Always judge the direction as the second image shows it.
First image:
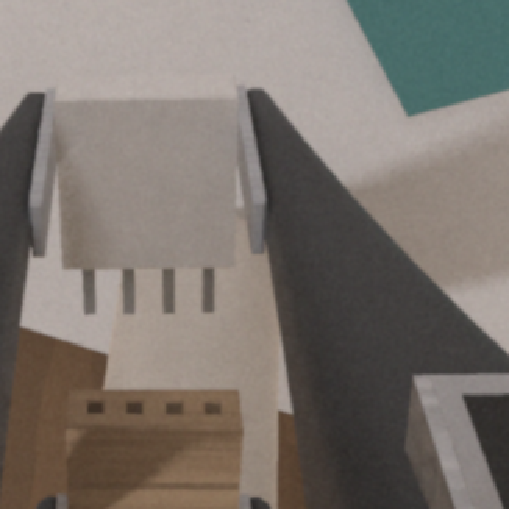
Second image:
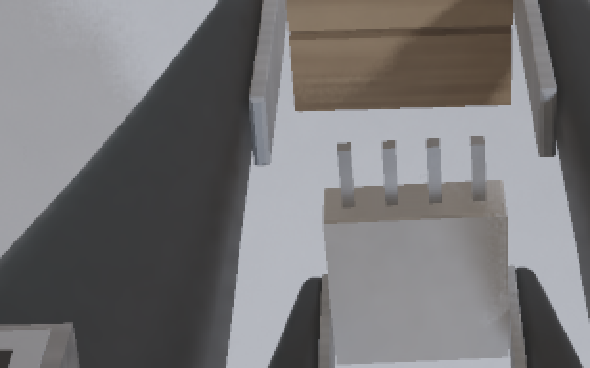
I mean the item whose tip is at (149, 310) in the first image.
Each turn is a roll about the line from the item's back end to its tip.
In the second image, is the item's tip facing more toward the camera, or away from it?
toward
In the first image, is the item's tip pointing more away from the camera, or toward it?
away
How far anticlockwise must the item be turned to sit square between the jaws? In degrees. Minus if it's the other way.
0
